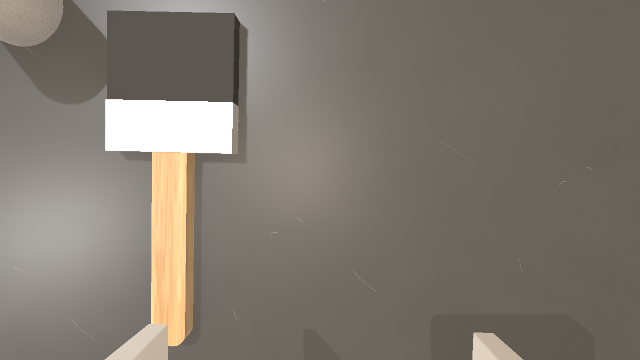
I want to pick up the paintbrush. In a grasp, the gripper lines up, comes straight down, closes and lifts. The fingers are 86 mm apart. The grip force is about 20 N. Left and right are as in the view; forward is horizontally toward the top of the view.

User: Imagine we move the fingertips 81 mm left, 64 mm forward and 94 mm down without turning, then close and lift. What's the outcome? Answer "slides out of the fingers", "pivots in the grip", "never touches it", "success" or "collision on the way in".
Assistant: success

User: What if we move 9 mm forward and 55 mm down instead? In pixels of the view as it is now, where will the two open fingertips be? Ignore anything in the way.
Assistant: (220, 265) and (421, 270)

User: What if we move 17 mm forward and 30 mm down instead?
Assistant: (202, 263) and (439, 269)

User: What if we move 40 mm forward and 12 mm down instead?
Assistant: (181, 205) and (459, 211)
